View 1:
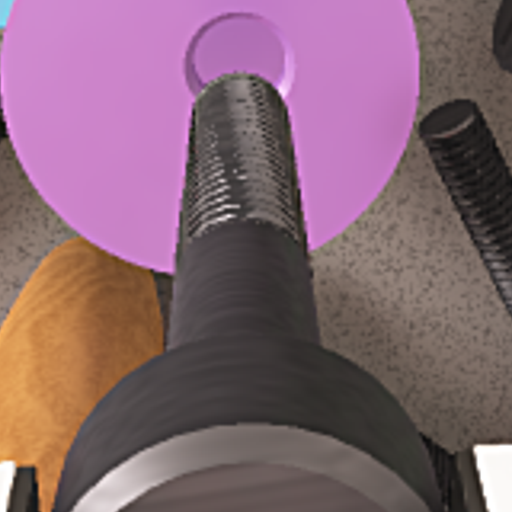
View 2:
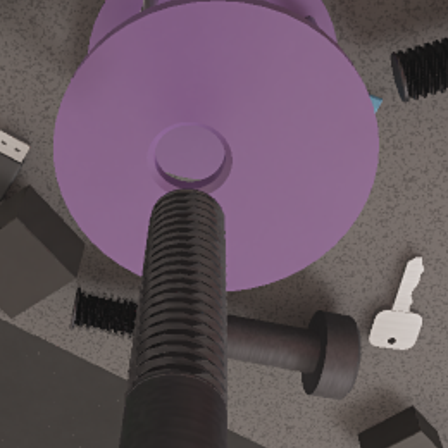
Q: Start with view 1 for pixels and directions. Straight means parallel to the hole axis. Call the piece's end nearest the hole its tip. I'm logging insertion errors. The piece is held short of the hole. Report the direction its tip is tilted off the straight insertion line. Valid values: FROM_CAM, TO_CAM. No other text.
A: FROM_CAM
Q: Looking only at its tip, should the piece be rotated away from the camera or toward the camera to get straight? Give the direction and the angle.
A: Toward the camera, 2°
